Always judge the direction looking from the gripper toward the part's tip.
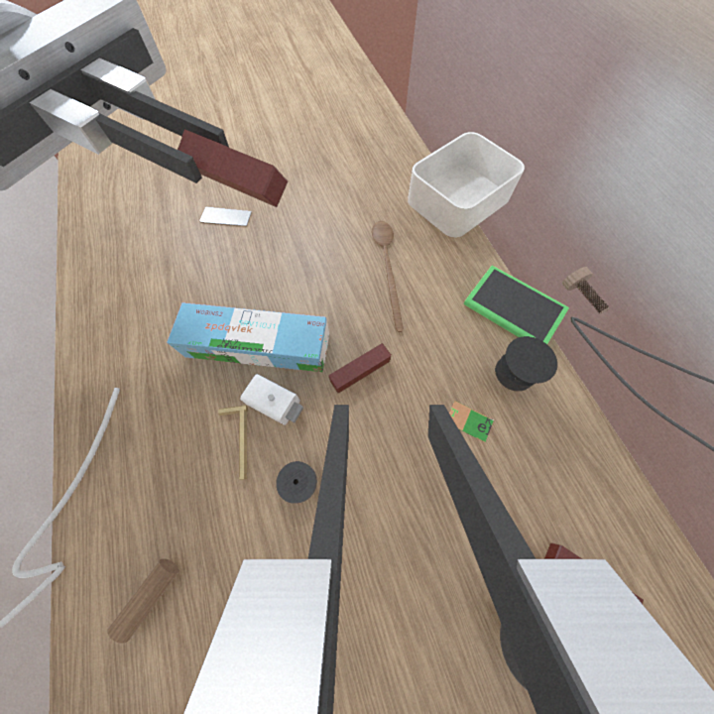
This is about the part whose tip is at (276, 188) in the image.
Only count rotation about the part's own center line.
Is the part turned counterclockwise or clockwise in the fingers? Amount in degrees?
clockwise, 28°
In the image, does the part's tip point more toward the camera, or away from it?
toward
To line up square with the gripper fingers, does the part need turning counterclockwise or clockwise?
counterclockwise
